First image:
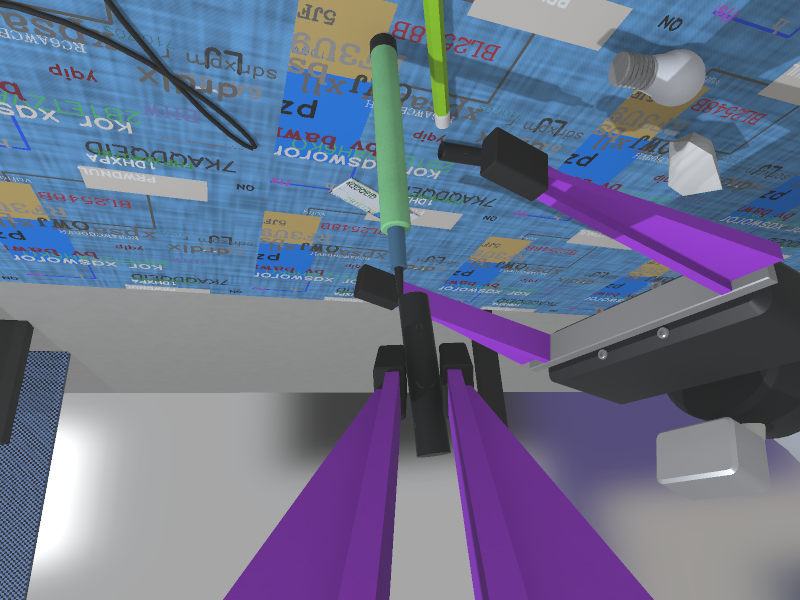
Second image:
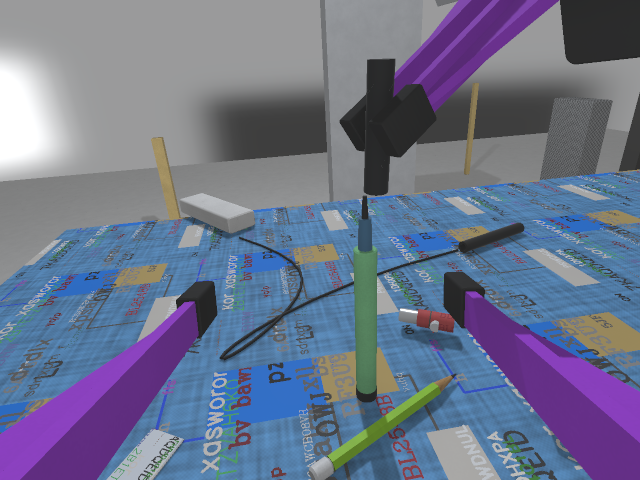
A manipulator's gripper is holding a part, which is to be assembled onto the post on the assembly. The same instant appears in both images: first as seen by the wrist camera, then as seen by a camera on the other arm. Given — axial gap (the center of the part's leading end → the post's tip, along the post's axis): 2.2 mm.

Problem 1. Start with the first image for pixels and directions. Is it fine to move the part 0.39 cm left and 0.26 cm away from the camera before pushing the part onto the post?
Not yet. Swing the part's rear end 3° left, pivoting on its leading end. Then make that move, and slide it straight on.

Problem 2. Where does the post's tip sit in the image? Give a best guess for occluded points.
(400, 294)

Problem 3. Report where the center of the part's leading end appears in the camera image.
(413, 297)

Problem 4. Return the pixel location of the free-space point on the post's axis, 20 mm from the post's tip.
(404, 355)

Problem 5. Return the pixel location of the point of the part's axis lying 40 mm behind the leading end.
(430, 425)

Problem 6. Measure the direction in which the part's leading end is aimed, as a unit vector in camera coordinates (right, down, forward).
[-0.12, -0.92, 0.38]

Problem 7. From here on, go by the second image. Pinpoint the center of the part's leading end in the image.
(375, 191)

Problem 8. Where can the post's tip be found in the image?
(364, 196)

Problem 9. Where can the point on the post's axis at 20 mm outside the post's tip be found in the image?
(364, 146)

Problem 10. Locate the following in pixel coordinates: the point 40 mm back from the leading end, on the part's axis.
(380, 84)

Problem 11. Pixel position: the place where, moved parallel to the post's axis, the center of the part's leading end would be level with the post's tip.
(375, 197)

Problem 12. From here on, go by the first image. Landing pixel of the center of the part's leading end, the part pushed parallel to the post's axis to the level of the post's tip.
(412, 290)
